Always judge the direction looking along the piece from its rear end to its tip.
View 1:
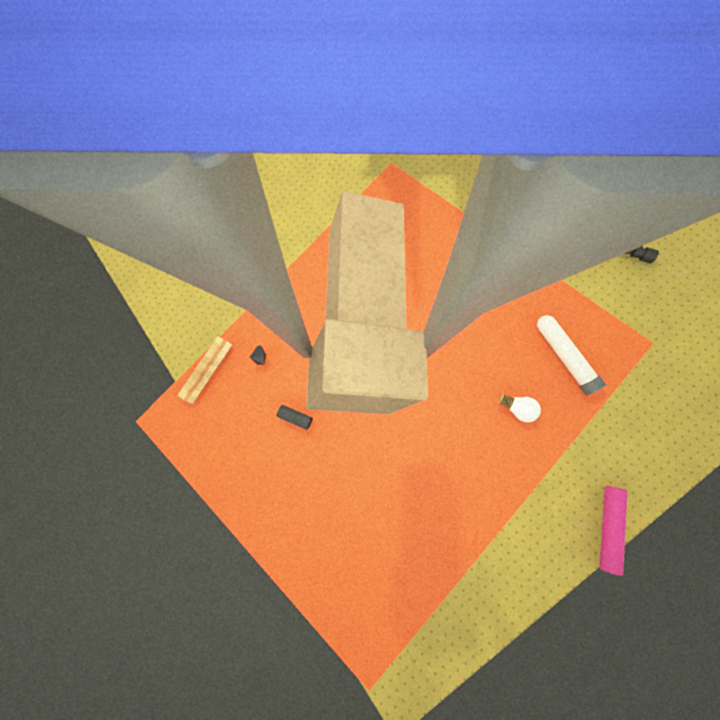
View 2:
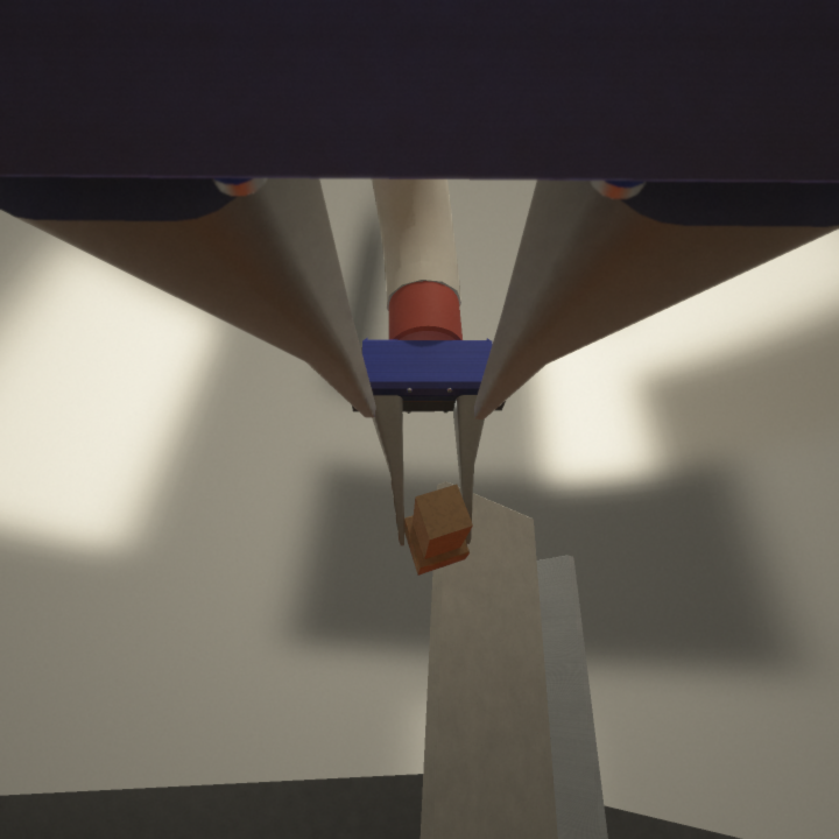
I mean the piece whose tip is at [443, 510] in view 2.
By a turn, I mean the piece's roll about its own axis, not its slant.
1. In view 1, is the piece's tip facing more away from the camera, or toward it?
Away
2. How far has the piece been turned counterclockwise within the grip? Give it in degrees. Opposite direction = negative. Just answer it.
-16.5
